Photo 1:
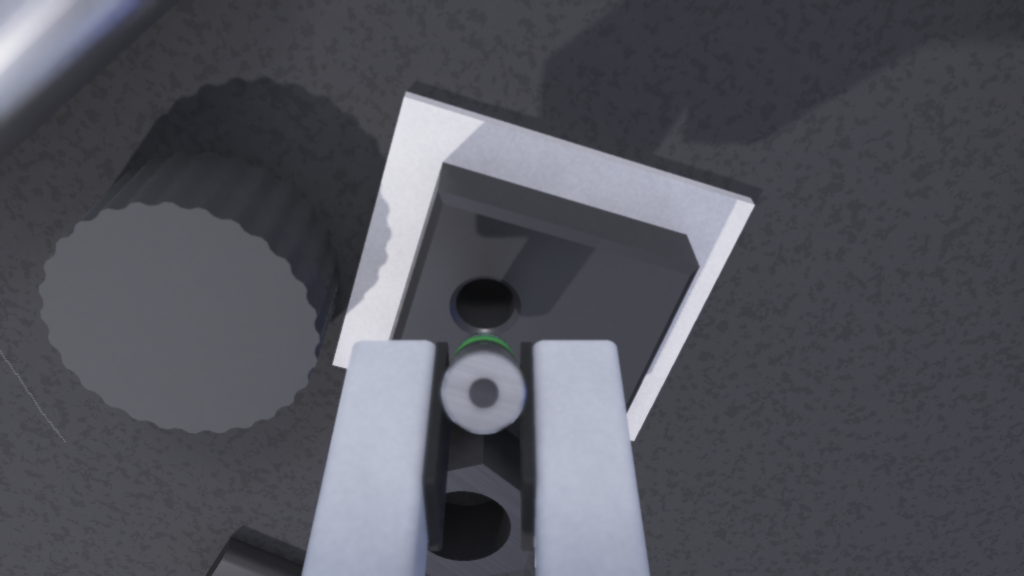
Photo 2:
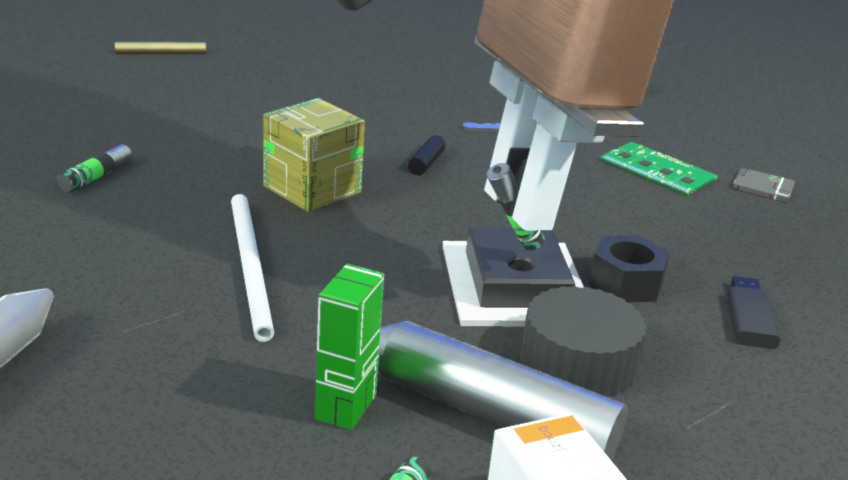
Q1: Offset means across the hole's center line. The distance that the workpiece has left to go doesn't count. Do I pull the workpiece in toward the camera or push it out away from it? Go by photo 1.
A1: Pull it in toward the camera, 5 mm.
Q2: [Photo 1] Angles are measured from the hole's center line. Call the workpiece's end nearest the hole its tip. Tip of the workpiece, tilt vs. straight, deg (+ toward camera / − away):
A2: -30°
